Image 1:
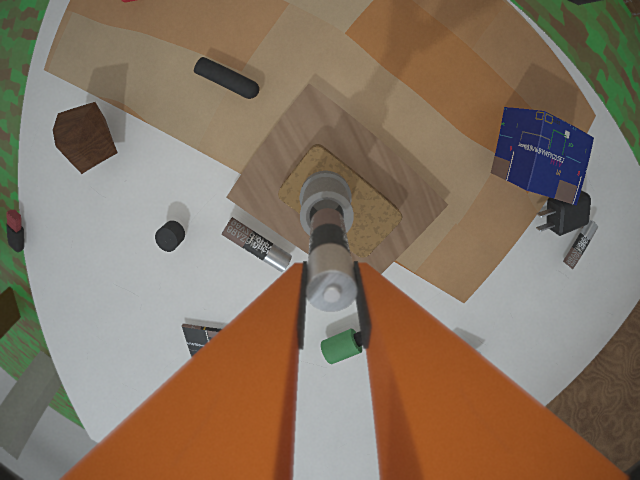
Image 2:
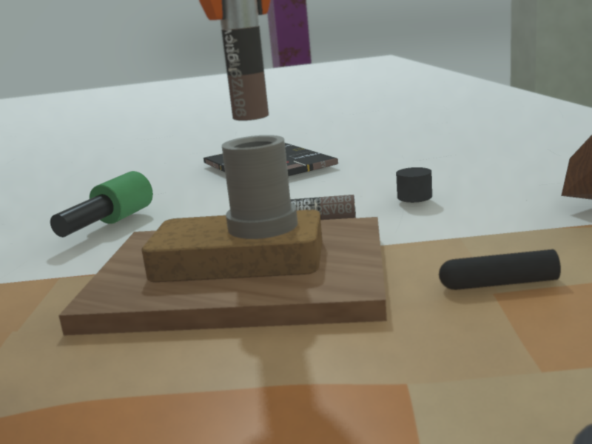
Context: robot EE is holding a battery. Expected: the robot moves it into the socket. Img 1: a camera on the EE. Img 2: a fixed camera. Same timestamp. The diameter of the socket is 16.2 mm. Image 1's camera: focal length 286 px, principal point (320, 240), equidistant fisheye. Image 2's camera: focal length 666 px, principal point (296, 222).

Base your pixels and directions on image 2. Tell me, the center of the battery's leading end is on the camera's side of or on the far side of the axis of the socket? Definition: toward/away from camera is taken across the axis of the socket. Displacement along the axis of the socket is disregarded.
camera's side
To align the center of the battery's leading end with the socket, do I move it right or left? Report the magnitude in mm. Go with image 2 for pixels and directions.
0.3 mm left
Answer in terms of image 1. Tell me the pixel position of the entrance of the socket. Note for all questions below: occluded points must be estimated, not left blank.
(326, 217)
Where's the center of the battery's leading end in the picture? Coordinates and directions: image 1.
(327, 223)
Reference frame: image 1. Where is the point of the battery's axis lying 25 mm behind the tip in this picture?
(329, 250)
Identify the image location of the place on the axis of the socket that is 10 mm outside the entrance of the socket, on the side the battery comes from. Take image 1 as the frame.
(327, 225)
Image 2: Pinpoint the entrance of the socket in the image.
(252, 142)
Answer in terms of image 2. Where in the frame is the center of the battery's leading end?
(250, 117)
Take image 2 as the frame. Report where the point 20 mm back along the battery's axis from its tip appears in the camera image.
(244, 65)
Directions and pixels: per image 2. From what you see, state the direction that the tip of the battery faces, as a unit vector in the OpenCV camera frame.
[0.09, 0.94, 0.33]
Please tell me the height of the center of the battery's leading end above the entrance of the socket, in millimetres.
9.8
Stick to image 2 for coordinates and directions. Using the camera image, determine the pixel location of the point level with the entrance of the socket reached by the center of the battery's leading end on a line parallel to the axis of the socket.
(253, 142)
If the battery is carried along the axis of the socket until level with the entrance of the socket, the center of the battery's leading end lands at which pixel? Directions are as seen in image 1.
(326, 215)
